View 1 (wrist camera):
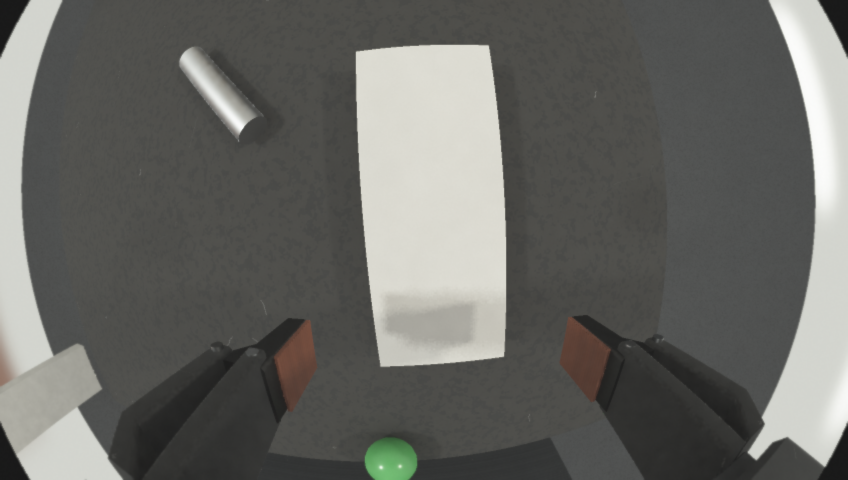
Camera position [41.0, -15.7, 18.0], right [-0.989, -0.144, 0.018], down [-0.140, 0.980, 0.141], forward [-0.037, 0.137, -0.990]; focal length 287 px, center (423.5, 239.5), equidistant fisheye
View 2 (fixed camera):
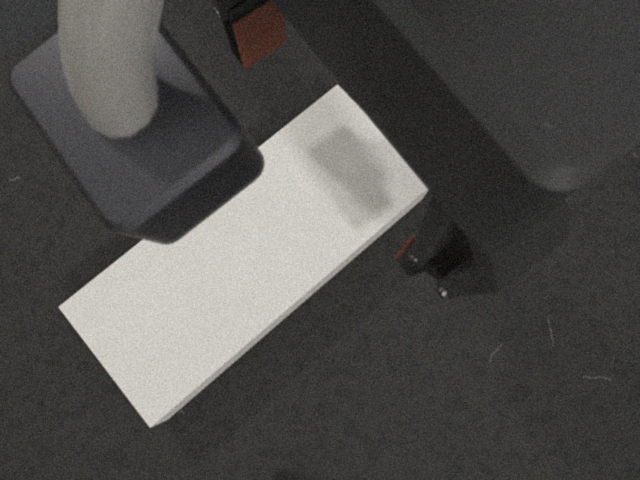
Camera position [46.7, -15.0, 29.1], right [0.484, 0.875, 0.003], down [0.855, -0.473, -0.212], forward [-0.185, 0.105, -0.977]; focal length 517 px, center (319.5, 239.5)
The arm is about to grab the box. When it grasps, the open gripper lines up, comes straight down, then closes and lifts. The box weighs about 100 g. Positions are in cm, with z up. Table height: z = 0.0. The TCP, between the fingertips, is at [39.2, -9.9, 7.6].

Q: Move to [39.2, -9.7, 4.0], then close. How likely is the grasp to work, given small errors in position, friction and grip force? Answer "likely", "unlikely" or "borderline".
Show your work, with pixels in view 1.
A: Open fingertips: [336, 316] and [533, 315]
Their height above the table: 4.0 cm
Way in: clear.
Between the pads: nothing. They close 1.1 cm short of it.
Answer: unlikely
